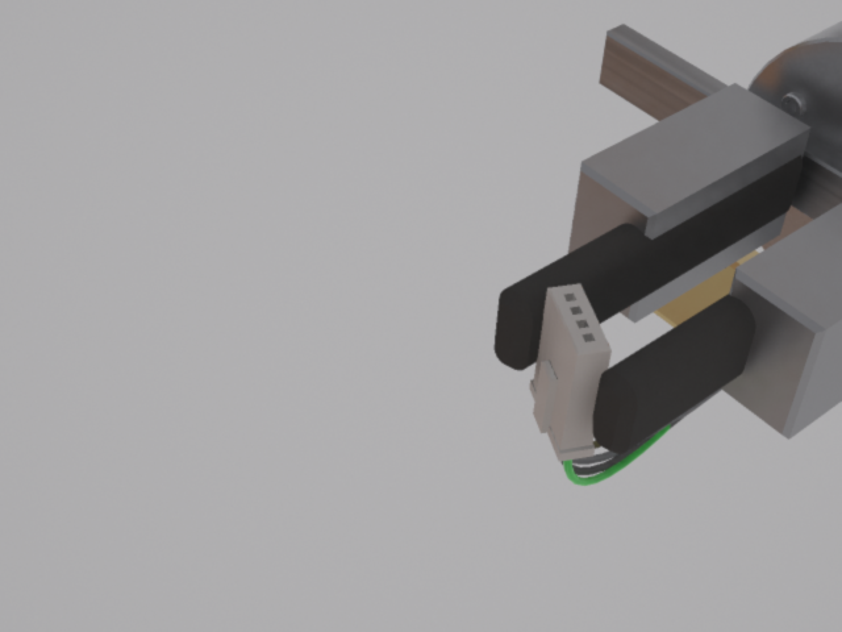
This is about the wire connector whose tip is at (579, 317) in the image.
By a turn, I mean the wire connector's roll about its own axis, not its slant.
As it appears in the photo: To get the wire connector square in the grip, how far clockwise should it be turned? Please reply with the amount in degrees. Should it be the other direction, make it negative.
-26
